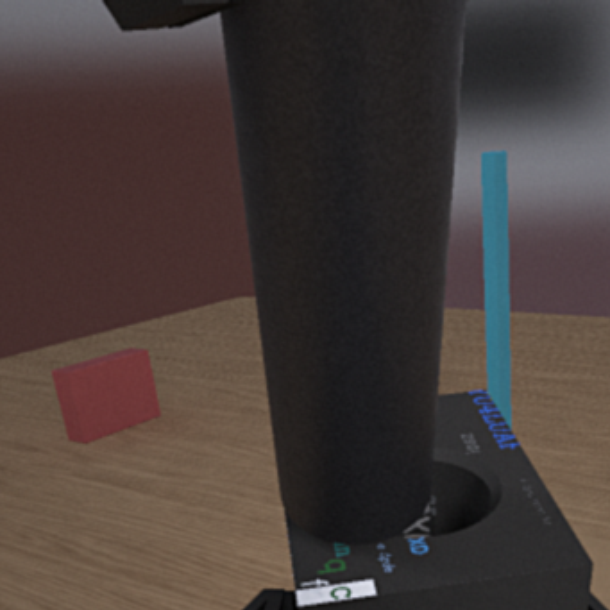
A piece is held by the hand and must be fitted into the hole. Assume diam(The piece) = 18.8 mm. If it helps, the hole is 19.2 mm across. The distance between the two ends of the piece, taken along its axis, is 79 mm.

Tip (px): x=356, y=487
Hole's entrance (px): x=418, y=488
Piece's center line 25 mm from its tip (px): x=351, y=316
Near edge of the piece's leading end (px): x=356, y=544
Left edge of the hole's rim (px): x=345, y=491
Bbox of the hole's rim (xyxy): [345, 451, 491, 530]
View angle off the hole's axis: 57.4°
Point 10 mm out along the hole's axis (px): x=416, y=420
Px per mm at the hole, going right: 7.6
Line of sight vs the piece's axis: 44.0°
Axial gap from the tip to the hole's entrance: 0.3 cm
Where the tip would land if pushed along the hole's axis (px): x=357, y=508
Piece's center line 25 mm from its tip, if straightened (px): x=341, y=289
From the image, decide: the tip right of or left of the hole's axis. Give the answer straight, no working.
Left
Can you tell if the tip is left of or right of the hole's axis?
Left
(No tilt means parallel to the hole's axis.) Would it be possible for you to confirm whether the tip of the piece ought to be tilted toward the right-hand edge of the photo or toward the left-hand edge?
It ought to be tilted toward the right-hand edge.
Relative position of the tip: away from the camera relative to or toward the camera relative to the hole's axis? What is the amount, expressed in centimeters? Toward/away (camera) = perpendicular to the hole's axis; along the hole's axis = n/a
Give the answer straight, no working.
0.4 cm toward
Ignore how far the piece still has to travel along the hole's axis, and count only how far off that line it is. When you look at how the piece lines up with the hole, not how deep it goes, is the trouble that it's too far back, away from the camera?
No
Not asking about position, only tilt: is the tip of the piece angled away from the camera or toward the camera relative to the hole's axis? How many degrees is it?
13.6° away
